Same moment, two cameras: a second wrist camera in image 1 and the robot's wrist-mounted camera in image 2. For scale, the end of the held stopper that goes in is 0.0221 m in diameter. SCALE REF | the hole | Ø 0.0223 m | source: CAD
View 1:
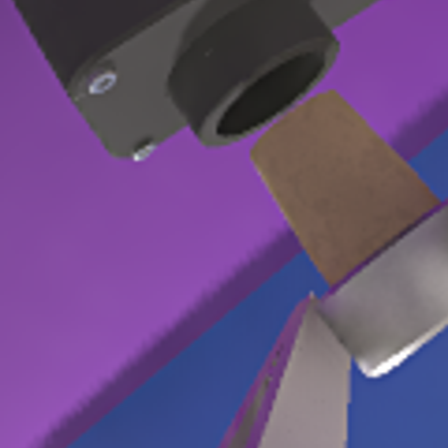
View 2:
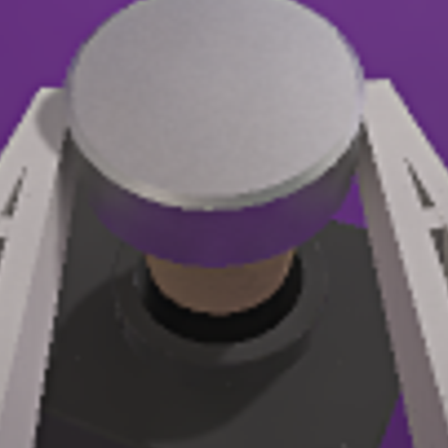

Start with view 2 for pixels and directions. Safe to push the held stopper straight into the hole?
Yes. It's lined up and straight, so guide it straight in.
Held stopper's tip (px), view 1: [294, 125]
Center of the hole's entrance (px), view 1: [271, 95]
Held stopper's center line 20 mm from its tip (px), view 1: [367, 221]
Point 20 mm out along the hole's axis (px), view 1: [343, 190]
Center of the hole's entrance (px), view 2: [219, 275]
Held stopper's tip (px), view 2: [219, 255]
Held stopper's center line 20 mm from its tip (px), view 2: [217, 180]
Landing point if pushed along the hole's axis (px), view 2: [219, 275]
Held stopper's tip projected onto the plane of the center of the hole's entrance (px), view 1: [271, 95]
